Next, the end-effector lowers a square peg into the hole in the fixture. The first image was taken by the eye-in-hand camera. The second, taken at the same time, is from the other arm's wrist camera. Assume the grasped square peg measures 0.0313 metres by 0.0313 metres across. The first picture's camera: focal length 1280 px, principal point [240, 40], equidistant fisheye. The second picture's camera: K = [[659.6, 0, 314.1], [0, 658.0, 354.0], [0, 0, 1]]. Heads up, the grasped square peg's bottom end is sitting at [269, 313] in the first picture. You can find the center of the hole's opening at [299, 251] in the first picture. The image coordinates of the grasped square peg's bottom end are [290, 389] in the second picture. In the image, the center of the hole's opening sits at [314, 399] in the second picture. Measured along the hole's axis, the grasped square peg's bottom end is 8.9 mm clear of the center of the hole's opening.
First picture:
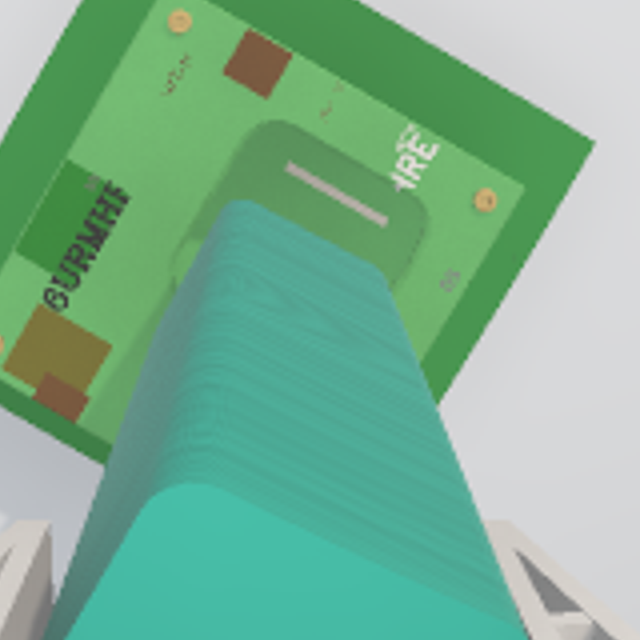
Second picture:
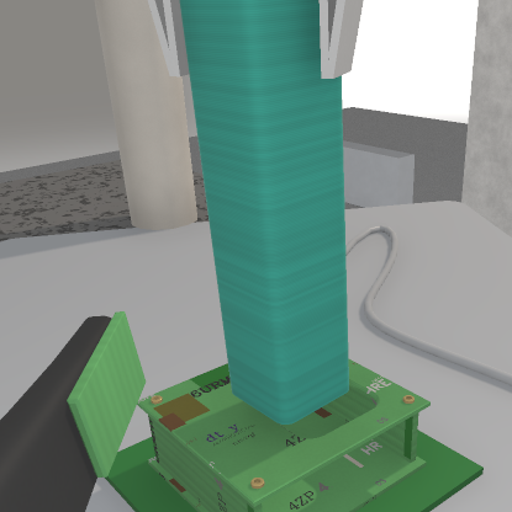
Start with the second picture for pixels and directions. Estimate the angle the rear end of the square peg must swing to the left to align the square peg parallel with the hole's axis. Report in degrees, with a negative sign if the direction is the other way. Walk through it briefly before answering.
Tip at [290, 389]
50 mm back along its center line: [279, 253]
If it were straight, that would be at [282, 252]
The difference has a component of 3.4 px to the left
At about 3.26 px/mm, that's 3.4 / 3.26 = 1.0 mm
Its rear end leans asin(1.0 / 50) = 1° that way, so its tip points to the right
Answer: -1

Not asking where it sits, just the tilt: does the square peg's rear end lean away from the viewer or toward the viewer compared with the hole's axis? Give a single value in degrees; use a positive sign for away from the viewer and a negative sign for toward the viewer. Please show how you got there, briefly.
If it were straight, the square peg would be seen about 58° from end-on
It's seen about 57° from end-on
Its rear end leans 58 - 57 = 1° toward the viewer, so its tip points away from the viewer
Answer: -1

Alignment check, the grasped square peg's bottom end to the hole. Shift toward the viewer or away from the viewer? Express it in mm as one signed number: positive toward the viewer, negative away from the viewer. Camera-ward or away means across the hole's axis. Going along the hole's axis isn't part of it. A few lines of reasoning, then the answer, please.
Tip at [290, 389], hole at [314, 399]
Gap along the axis ≈ 8.9 mm
Pushed straight in, it lands at [291, 410]
Its miss has a component of 10.4 px toward the viewer
Scale that way ≈ 1.56 px/mm
Offset = 10.4 / 1.56 = 6.7 mm
Answer: -6.7

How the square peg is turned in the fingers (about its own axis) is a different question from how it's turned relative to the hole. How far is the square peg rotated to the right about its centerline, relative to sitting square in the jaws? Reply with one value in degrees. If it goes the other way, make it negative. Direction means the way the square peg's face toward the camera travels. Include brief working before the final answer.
Across its tip, its midline runs from [254, 408] to [323, 371]
Square in the fingers, that would run from [273, 415] to [305, 366]
So it's rolled about 28° to the left
Answer: -28

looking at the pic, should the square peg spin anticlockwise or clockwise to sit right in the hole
clockwise

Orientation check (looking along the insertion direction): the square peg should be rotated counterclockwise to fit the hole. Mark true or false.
False

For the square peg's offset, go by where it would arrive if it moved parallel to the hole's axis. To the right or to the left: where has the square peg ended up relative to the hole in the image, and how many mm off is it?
To the left, 8.2 mm

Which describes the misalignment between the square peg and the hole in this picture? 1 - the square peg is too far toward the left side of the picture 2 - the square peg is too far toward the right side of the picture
1

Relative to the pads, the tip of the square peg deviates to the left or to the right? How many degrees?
1° right
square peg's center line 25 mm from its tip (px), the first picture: [269, 353]
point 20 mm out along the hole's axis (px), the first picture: [303, 272]
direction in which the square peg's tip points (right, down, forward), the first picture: [0.03, -0.03, 1.00]
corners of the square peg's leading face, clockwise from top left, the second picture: [226, 390], [294, 356], [354, 388], [285, 428]
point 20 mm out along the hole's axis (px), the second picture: [312, 351]
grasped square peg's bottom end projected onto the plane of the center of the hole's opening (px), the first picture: [269, 302]
